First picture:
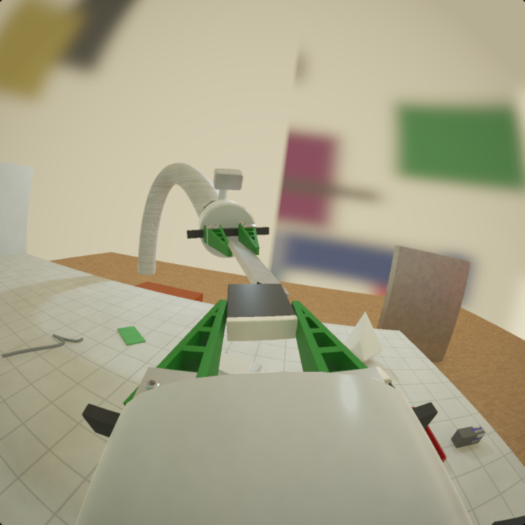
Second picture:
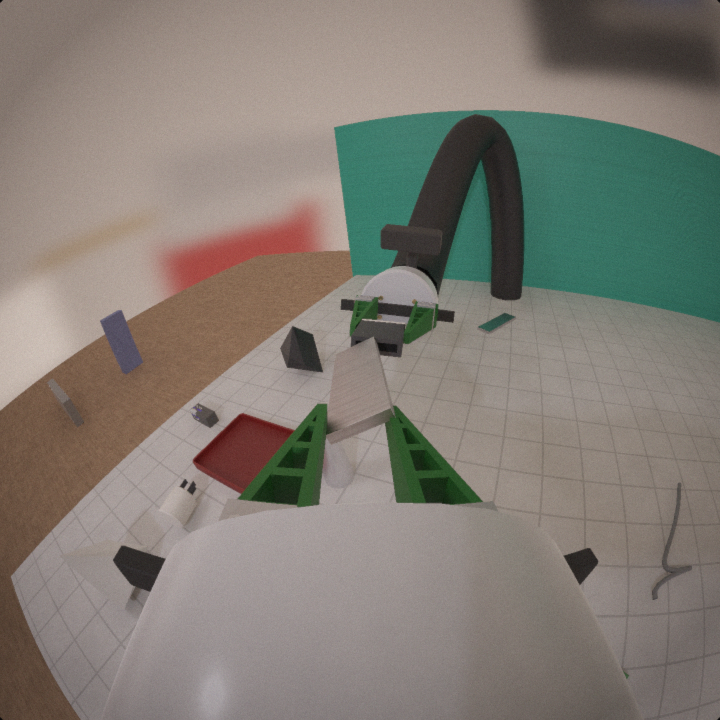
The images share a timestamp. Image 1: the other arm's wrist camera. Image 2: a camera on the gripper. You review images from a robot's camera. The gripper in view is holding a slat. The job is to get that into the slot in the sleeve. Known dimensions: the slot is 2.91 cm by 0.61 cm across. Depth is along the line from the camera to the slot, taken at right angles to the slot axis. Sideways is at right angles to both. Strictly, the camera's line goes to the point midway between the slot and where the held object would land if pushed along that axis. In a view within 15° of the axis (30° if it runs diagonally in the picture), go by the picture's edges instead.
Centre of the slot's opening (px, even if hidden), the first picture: (254, 292)
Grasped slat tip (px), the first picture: (272, 291)
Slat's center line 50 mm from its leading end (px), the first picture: (252, 264)
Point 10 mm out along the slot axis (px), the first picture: (253, 286)
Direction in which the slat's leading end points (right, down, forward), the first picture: [0.31, 0.36, -0.88]
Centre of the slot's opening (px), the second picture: (376, 346)
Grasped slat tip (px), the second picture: (356, 348)
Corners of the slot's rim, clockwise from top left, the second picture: (355, 340), (397, 344), (396, 352), (355, 348)
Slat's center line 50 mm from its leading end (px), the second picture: (357, 377)
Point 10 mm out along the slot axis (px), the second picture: (374, 351)
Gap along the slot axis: 4 mm
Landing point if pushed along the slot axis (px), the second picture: (357, 346)
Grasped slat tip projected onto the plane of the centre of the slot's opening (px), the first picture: (273, 293)
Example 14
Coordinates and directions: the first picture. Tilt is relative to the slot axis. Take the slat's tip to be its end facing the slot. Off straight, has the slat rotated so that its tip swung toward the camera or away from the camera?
Away from the camera
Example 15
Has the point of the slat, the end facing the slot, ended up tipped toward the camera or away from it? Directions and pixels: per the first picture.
Away from it
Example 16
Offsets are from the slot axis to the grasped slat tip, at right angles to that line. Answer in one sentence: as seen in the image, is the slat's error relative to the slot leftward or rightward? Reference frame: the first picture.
Its error is rightward.
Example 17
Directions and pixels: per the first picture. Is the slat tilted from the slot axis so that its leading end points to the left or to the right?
Right
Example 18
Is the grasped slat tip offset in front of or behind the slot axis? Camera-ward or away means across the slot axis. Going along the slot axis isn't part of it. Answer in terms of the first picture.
Behind
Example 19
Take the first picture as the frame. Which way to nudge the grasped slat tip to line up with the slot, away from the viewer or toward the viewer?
Toward
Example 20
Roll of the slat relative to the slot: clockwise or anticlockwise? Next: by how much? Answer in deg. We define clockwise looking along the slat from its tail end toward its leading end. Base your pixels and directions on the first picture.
Anticlockwise, 28 degrees
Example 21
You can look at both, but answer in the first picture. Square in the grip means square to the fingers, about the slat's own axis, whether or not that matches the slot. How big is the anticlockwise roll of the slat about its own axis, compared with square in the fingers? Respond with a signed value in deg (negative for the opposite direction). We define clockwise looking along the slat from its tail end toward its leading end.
28
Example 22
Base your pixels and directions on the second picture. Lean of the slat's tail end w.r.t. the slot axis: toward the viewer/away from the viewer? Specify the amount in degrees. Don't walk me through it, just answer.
Toward, 7 degrees
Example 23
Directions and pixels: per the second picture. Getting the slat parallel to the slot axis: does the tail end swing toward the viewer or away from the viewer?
Away
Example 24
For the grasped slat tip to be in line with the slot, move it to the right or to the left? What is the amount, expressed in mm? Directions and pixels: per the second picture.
Right, 12 mm
